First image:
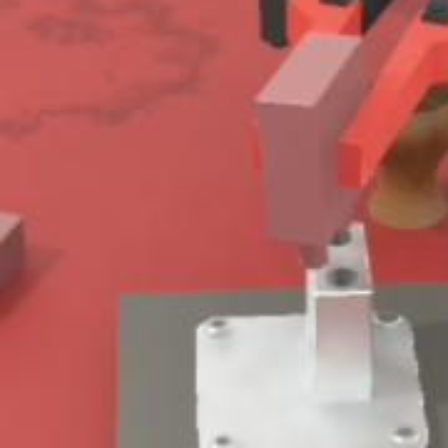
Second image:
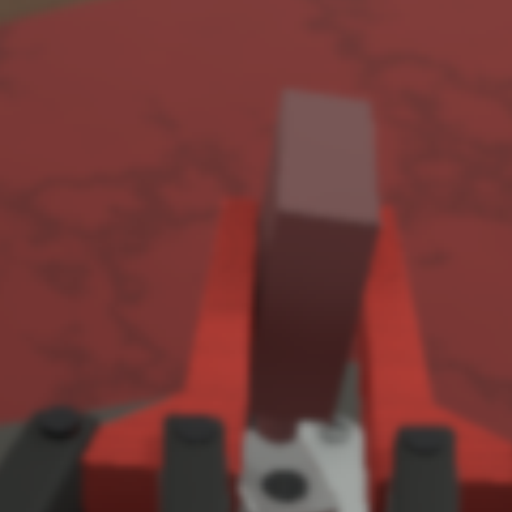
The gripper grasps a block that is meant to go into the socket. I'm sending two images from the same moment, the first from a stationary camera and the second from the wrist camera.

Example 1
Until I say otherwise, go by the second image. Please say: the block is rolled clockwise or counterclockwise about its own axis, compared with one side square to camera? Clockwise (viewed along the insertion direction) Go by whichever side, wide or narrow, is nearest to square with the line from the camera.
counterclockwise
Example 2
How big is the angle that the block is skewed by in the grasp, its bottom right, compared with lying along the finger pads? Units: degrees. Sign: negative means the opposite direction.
-6
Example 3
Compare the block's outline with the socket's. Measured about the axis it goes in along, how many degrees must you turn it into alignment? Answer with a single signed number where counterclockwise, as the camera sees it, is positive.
+22 degrees
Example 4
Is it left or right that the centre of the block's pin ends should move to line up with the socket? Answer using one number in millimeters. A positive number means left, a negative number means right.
+1
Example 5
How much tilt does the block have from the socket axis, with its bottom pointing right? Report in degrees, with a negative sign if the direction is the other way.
-5
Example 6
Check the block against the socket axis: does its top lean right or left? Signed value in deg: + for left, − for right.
-5
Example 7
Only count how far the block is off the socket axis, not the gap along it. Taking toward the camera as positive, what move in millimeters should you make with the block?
6 mm
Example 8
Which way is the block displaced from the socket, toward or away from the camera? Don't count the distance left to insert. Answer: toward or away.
away
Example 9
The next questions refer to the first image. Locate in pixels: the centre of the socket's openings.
(339, 256)
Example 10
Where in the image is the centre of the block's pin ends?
(326, 244)
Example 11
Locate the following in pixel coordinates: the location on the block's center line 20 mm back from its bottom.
(319, 169)
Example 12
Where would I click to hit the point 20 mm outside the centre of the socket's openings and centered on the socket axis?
(339, 183)
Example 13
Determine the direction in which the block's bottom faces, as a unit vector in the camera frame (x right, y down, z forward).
[0.02, 0.86, 0.51]
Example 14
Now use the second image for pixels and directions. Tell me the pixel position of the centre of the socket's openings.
(265, 449)
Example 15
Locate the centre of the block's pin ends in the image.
(277, 396)
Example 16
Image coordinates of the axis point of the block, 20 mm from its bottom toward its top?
(297, 297)
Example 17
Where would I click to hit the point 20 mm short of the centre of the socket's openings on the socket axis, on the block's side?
(274, 352)
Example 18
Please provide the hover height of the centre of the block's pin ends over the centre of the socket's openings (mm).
7
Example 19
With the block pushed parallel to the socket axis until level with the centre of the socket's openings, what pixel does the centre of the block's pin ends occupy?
(274, 427)
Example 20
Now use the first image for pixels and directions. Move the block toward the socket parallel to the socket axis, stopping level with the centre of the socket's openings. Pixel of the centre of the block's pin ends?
(326, 268)
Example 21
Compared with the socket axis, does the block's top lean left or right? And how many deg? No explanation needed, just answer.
5 degrees left
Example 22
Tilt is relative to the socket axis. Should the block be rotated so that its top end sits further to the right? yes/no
yes
